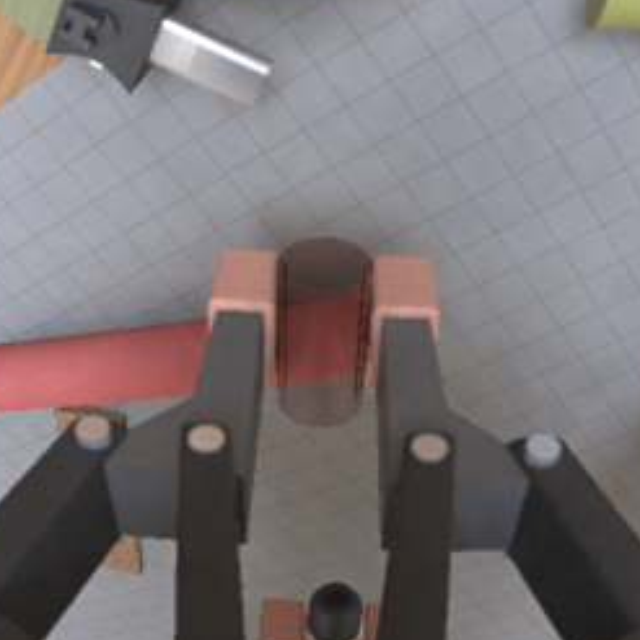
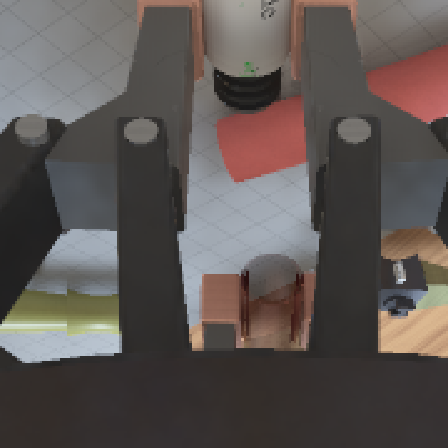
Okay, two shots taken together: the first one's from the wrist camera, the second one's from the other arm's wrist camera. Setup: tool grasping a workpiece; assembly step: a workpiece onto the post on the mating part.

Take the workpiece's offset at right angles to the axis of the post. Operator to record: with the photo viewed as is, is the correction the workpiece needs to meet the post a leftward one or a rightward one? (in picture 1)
Rightward
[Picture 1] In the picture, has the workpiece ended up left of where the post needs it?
Yes
